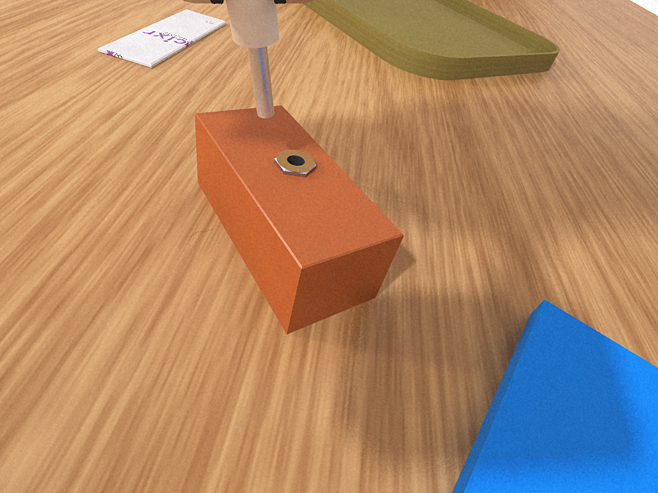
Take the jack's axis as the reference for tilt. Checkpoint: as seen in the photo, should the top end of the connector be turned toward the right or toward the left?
right
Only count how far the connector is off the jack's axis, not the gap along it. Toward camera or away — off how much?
1 mm toward the camera.
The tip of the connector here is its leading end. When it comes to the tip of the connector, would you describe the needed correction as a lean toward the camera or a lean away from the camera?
Toward
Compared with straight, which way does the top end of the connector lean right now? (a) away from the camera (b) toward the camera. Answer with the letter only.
b
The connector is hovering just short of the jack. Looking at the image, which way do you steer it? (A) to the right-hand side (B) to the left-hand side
A
